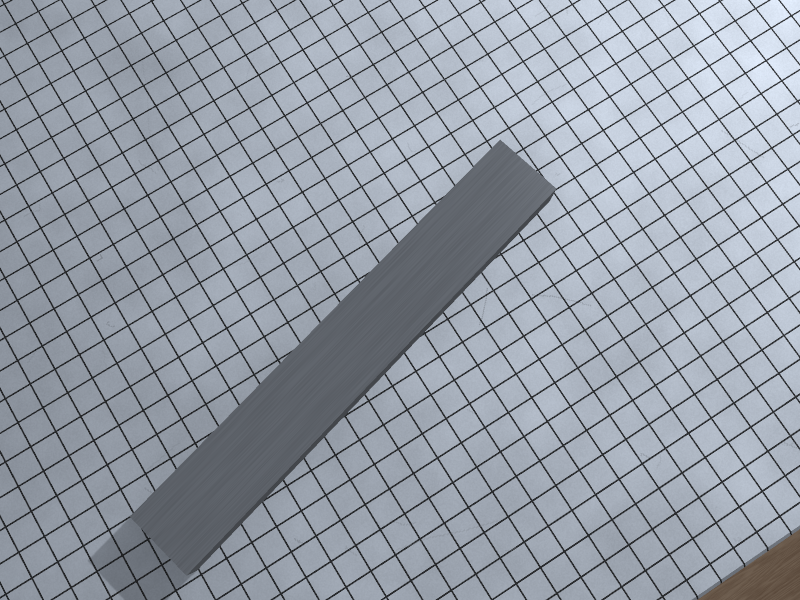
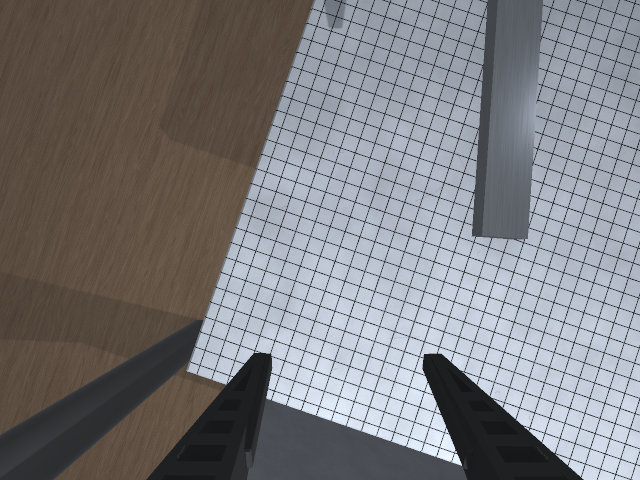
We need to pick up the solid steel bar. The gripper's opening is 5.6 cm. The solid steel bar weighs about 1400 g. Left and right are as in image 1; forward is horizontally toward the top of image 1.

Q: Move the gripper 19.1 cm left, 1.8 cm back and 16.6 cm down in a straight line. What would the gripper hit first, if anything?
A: The solid steel bar
